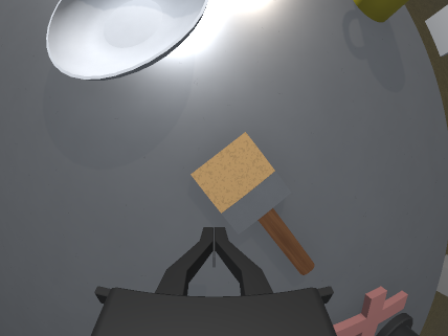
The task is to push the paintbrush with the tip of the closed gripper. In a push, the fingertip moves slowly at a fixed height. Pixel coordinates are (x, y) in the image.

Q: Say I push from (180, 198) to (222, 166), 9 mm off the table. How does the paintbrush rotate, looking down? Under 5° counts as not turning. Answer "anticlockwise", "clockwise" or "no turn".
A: clockwise

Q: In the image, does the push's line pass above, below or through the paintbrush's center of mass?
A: Above it

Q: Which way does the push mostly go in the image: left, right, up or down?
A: right
